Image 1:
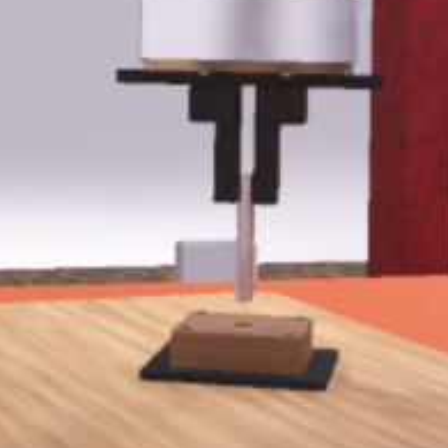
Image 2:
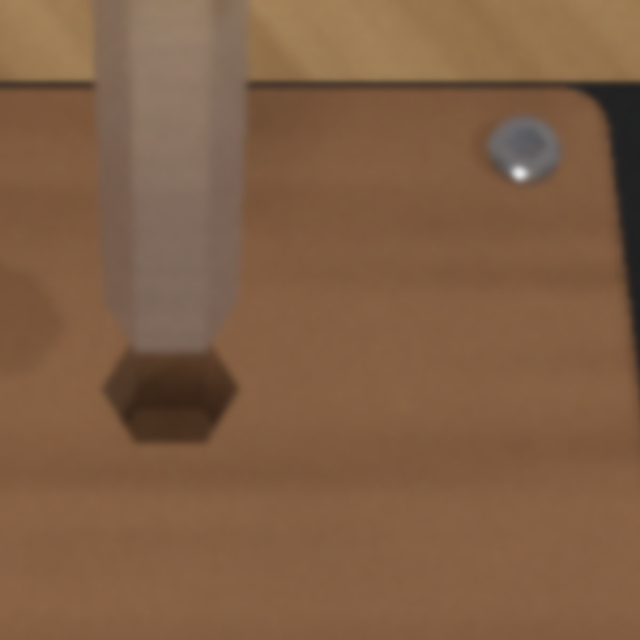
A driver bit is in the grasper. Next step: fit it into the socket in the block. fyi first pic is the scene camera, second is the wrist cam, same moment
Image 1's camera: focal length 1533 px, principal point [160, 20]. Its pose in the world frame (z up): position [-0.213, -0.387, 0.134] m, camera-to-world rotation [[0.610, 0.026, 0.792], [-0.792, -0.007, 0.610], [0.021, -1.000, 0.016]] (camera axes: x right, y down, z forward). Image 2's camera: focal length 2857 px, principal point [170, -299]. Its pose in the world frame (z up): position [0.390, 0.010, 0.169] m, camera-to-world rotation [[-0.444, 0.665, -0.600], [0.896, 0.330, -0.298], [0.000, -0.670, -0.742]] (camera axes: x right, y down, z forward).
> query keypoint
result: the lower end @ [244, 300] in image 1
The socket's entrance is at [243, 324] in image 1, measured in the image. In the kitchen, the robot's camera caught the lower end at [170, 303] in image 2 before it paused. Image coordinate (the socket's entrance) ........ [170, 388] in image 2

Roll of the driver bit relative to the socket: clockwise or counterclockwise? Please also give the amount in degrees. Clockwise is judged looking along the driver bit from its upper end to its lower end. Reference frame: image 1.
0 deg
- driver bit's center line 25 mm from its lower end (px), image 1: [245, 240]
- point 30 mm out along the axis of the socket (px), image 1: [245, 252]
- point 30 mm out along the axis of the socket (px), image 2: [170, 95]
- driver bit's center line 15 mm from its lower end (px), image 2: [170, 154]
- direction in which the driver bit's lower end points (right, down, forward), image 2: [0.00, 0.67, 0.74]
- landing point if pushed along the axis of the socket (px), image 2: [170, 392]
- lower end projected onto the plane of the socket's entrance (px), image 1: [243, 324]
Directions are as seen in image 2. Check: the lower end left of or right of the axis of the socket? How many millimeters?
0.0 mm
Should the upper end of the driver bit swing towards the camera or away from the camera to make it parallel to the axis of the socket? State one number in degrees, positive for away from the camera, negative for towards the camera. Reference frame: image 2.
0
